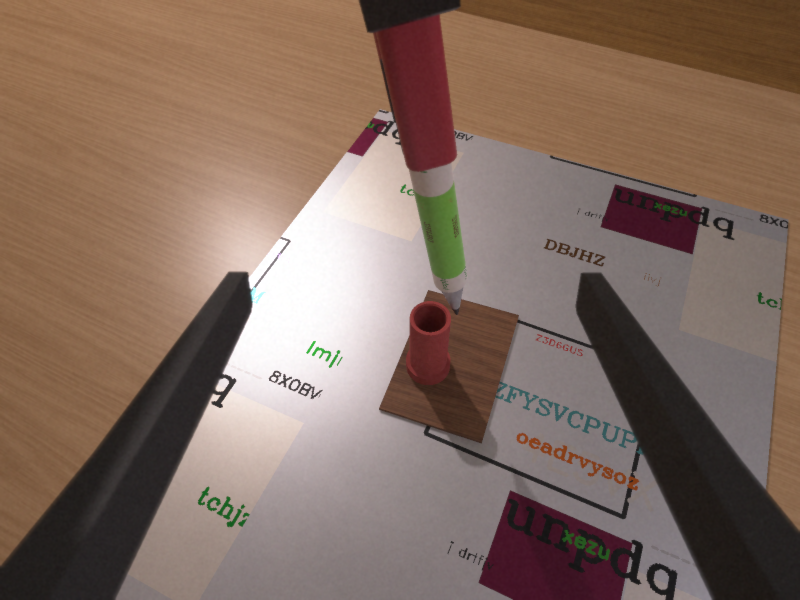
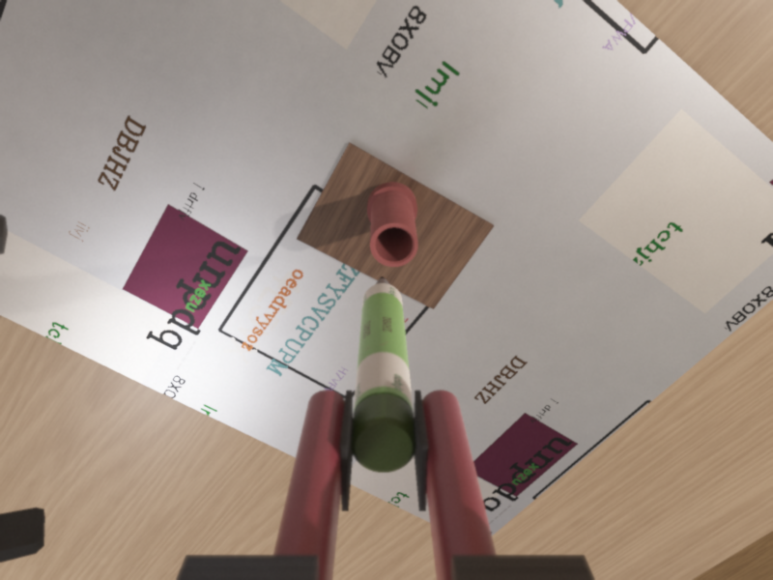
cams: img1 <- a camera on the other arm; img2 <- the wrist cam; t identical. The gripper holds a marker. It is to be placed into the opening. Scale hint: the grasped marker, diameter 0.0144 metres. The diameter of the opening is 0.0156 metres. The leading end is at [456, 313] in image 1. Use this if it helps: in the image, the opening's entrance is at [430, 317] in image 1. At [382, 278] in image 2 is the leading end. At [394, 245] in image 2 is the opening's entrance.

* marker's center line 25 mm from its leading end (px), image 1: [451, 282]
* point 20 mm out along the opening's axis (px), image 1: [431, 292]
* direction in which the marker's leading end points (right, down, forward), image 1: [0.18, 0.55, 0.81]
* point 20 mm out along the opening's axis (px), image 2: [395, 267]
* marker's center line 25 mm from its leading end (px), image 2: [382, 299]
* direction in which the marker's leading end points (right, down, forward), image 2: [0.00, -0.34, 0.94]
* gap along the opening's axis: 7.4 mm
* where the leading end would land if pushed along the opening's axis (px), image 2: [382, 269]
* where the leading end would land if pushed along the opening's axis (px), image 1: [455, 322]

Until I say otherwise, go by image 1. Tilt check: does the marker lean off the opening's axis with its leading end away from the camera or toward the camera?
away

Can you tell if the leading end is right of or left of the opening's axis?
right

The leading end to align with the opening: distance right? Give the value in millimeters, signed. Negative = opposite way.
-12.3

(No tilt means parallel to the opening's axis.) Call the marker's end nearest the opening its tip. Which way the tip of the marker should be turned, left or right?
It should be turned to the left.

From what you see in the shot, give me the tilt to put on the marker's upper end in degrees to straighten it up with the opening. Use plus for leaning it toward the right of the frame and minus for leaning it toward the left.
9°

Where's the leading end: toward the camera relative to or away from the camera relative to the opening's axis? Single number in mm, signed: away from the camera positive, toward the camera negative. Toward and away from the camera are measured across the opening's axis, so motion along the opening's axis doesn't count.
-1.5

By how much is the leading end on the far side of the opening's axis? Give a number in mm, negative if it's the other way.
-1.5
